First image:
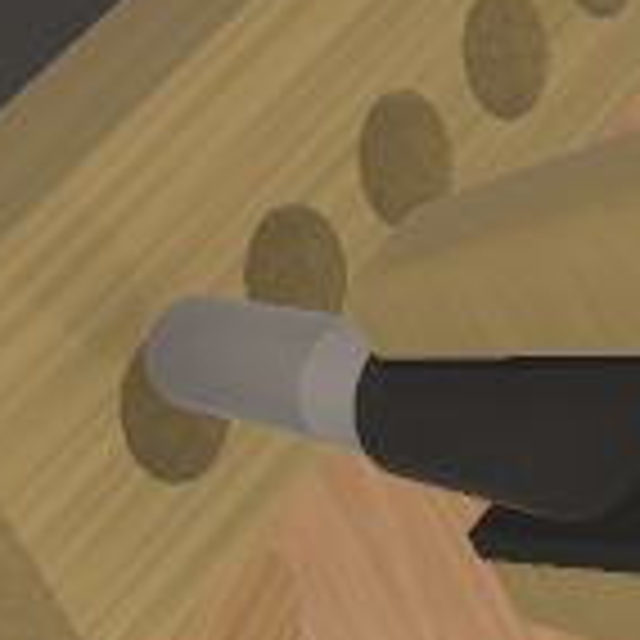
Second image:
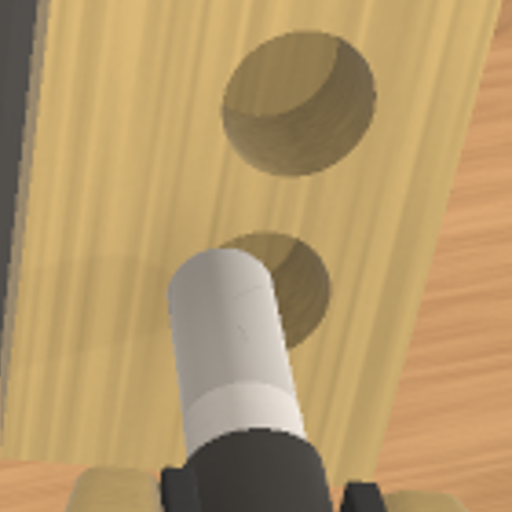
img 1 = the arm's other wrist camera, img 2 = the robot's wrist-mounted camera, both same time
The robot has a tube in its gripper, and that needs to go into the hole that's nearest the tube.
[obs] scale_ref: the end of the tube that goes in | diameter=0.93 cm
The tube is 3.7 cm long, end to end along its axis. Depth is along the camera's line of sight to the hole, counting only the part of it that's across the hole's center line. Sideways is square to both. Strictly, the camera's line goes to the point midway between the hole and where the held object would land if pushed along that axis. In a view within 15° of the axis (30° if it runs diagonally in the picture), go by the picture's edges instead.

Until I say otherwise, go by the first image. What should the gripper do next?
Tilt the tube's rear end 9° up in the image and 10° farther from the camera, pivoting on its tip. Move the tube 4.7 mm down in the image. Then push it straight in.
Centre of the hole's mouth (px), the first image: (176, 406)
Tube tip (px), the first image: (188, 349)
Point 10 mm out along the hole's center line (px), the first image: (278, 407)
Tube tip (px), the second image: (218, 284)
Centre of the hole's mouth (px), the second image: (258, 296)
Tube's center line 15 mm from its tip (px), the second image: (237, 398)
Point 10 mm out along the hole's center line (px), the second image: (276, 347)
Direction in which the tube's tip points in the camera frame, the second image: [0.05, -0.69, 0.72]
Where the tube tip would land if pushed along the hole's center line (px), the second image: (214, 274)
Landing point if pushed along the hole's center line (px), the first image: (166, 350)
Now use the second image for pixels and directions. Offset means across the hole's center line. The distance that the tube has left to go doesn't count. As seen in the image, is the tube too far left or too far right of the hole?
Too far left
